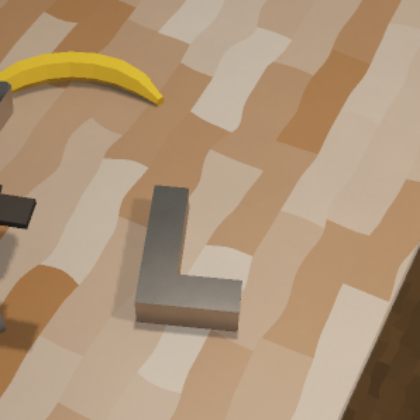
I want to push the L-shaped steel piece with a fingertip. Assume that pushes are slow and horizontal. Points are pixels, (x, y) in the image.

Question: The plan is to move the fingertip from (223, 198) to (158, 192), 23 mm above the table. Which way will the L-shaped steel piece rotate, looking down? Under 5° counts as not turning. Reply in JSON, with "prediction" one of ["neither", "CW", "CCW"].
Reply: {"prediction": "CCW"}
